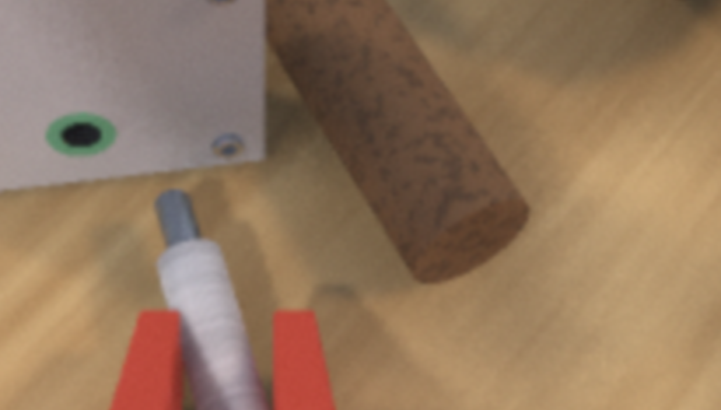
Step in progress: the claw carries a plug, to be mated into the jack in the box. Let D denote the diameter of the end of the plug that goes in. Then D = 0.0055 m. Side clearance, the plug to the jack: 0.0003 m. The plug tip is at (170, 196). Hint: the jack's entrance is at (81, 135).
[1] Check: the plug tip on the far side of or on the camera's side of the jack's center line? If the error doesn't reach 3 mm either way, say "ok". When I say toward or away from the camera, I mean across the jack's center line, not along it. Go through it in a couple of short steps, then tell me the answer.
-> Tip at (170, 196), jack at (81, 135)
Gap along the axis ≈ 8.7 mm
Pushed straight in, it lands at (164, 148)
Its miss has a component of 21.0 px away from the camera
Scale that way ≈ 4.07 px/mm
Offset = 21.0 / 4.07 = 5.2 mm
Answer: far side
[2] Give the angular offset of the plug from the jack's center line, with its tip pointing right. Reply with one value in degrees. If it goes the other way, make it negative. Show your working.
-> Tip at (170, 196)
30 mm back along its center line: (222, 374)
If it were straight, that would be at (193, 380)
The difference has a component of 29.2 px right
At about 7.29 px/mm, that's 29.2 / 7.29 = 4.0 mm
Its back end leans asin(4.0 / 30) = 8° that way, so its tip points left
Answer: -8
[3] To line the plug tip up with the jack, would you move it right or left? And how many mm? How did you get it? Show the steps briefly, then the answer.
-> Tip at (170, 196), jack at (81, 135)
Gap along the axis ≈ 8.7 mm
Pushed straight in, it lands at (164, 148)
Its miss has a component of 81.3 px right
Scale that way ≈ 6.75 px/mm
Offset = 81.3 / 6.75 = 12.0 mm
Answer: left, 12.0 mm
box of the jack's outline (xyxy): [60, 122, 102, 147]
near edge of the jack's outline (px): (79, 122)
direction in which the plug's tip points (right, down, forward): [-0.27, -0.87, 0.41]
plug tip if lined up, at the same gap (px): (85, 184)
